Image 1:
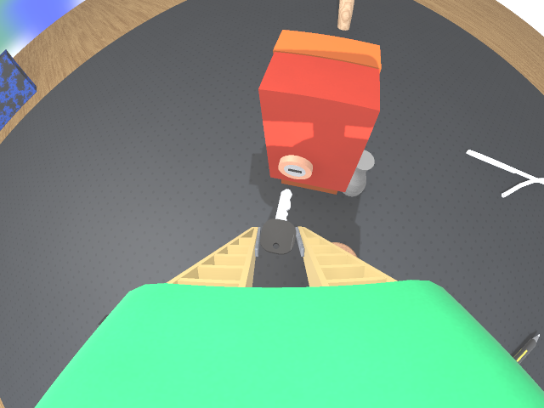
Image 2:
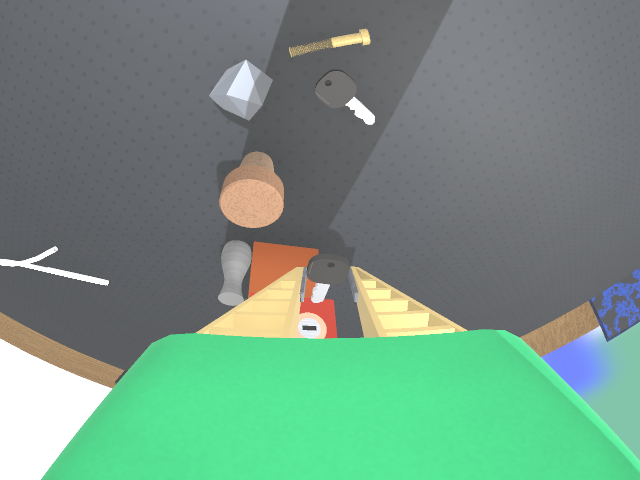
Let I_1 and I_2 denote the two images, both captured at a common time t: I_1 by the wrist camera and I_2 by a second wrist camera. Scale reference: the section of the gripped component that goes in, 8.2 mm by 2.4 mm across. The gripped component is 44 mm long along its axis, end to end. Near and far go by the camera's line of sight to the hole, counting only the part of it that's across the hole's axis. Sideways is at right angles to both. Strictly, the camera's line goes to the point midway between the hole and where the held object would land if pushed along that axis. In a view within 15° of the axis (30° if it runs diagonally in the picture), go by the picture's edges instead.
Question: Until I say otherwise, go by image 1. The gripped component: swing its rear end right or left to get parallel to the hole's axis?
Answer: left
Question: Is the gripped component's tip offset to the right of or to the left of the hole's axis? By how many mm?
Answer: 1 mm left
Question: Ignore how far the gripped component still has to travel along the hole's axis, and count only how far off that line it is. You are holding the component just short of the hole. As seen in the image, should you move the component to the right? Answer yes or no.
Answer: Yes
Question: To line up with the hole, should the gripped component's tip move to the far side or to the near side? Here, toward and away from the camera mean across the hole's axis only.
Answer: near side
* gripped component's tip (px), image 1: x=287, y=189
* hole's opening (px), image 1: x=294, y=170
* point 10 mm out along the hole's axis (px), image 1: x=291, y=184
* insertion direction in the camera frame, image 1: [0.24, -0.90, 0.35]
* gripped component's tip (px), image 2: x=315, y=301
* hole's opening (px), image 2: x=309, y=328
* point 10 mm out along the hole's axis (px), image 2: x=313, y=320
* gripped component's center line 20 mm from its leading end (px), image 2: x=322, y=283
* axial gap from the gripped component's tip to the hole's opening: 7 mm
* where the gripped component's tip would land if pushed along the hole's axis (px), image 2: x=313, y=306
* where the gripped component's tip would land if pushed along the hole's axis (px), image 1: x=290, y=181
